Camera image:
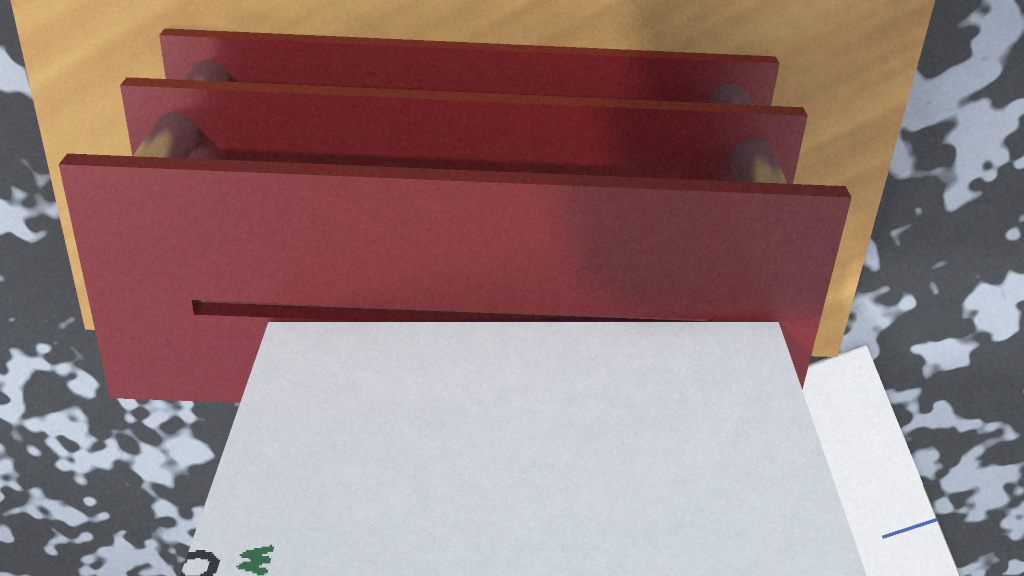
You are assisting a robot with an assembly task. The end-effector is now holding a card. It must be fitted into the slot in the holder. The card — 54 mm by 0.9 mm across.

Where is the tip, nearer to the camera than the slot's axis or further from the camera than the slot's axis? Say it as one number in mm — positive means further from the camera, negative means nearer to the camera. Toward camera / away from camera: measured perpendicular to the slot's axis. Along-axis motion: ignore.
0.4
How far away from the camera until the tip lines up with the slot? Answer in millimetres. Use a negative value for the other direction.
-0.4
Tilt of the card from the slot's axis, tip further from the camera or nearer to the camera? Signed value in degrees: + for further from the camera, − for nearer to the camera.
0
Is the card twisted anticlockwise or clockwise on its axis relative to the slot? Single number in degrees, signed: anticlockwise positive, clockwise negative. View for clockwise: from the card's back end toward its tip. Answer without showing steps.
3
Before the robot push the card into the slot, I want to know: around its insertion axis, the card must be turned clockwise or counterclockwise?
Clockwise
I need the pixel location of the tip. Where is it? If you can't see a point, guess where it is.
(523, 324)
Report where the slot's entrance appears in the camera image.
(454, 317)
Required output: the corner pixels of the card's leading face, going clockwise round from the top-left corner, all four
(281, 320), (765, 320), (763, 327), (283, 327)
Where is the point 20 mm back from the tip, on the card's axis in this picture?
(523, 452)
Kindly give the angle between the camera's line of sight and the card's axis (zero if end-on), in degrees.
36°
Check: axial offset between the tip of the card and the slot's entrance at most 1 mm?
yes
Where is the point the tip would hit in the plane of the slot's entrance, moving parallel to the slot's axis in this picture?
(523, 322)
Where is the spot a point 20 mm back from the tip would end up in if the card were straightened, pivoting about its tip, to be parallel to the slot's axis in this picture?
(524, 454)
